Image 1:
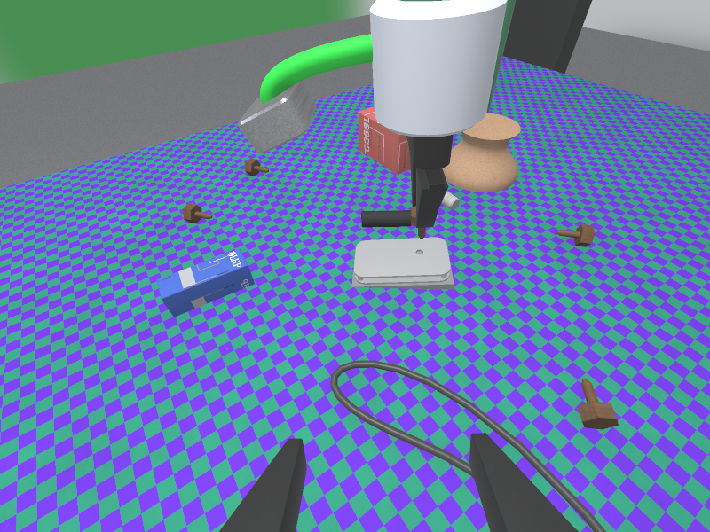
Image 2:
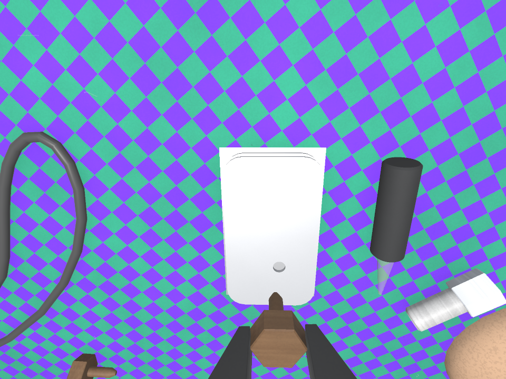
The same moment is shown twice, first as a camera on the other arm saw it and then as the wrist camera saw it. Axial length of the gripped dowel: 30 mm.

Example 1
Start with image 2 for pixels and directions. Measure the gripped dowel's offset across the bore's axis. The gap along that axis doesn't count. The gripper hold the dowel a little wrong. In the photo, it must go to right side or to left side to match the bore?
Right side
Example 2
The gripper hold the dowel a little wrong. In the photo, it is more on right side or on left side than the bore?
Left side
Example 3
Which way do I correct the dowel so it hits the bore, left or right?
right
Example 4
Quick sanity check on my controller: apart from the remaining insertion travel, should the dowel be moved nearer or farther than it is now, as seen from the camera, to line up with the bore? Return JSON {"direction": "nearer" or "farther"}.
{"direction": "nearer"}
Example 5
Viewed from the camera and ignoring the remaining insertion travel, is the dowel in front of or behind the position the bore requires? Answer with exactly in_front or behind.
behind
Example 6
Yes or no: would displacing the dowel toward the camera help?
Yes
